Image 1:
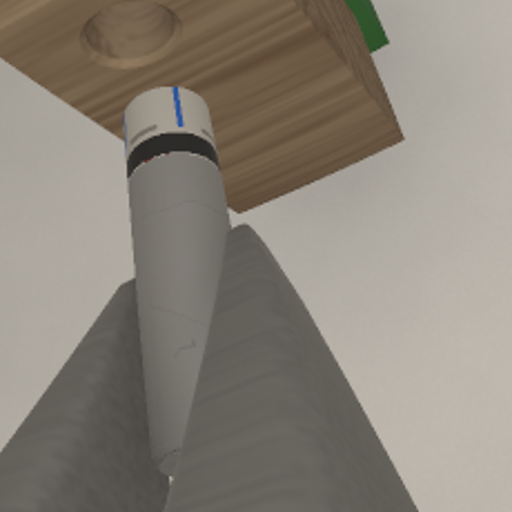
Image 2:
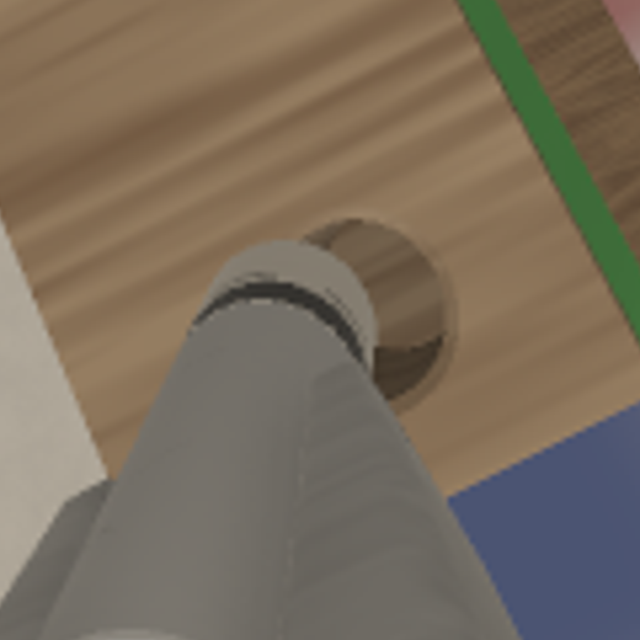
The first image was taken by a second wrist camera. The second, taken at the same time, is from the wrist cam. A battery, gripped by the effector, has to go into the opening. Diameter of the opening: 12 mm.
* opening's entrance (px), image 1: [131, 36]
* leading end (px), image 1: [166, 116]
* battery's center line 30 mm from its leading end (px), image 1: [195, 329]
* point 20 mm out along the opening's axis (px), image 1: [153, 167]
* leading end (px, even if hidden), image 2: [288, 326]
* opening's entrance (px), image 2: [355, 312]
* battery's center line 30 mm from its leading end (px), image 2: [209, 580]
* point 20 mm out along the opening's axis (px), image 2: [315, 352]
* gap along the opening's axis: 12.9 mm
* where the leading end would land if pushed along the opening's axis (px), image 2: [317, 303]
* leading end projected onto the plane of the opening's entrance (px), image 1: [151, 35]

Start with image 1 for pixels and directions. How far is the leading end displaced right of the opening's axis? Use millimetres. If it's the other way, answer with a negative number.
2.6

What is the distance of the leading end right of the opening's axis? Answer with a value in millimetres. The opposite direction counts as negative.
2.6

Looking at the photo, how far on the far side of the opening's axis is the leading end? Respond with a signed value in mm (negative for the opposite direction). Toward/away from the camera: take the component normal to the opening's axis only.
0.5

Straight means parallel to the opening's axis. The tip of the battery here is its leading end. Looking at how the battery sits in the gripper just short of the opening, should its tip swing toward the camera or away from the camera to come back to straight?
Its tip should swing 13° toward the camera.

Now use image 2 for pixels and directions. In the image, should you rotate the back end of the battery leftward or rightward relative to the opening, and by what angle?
Leftward, 2°

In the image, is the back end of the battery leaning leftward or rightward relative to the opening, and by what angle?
Rightward, 2°

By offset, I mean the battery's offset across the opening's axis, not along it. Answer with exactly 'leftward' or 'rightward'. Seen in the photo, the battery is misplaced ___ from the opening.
leftward

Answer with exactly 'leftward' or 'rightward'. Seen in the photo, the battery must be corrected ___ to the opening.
rightward
